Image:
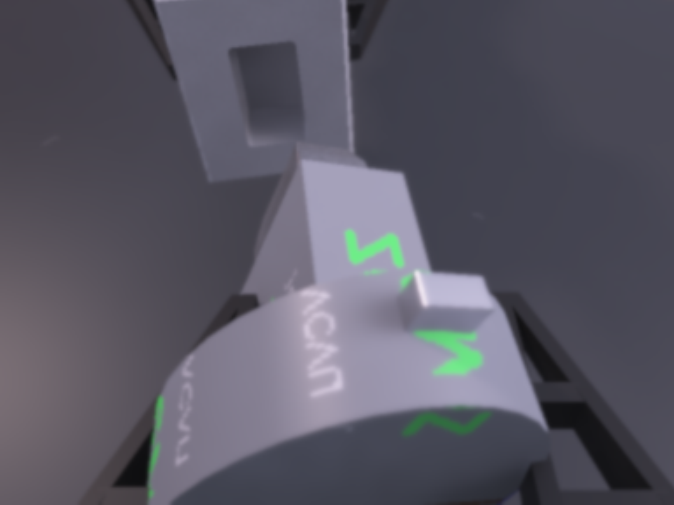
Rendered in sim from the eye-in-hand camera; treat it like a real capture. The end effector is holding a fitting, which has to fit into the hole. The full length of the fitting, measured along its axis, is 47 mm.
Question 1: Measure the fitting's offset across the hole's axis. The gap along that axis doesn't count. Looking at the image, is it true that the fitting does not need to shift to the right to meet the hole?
Yes
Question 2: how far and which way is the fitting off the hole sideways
5 mm right
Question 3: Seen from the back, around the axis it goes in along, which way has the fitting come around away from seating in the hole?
Clockwise
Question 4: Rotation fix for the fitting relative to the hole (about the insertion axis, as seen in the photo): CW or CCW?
CCW
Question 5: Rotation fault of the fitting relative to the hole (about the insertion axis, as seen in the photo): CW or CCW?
CW
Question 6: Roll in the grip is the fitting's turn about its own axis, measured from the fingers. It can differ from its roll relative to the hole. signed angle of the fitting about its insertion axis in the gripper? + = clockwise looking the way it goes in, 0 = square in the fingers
+23.2°
